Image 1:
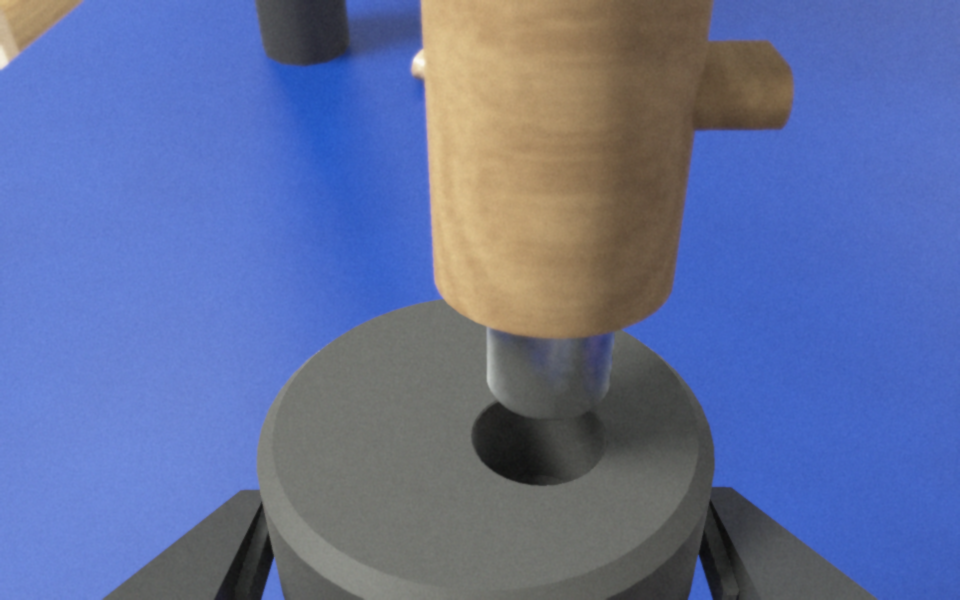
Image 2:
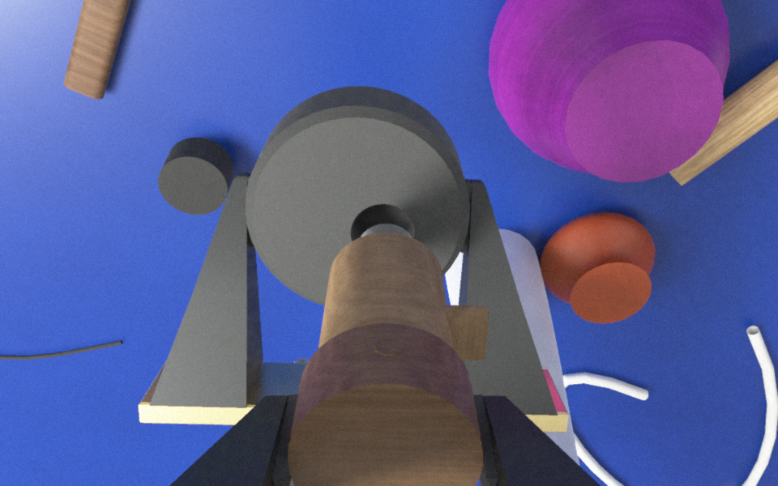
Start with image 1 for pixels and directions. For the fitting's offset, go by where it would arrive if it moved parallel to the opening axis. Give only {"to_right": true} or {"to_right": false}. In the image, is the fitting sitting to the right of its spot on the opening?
{"to_right": true}
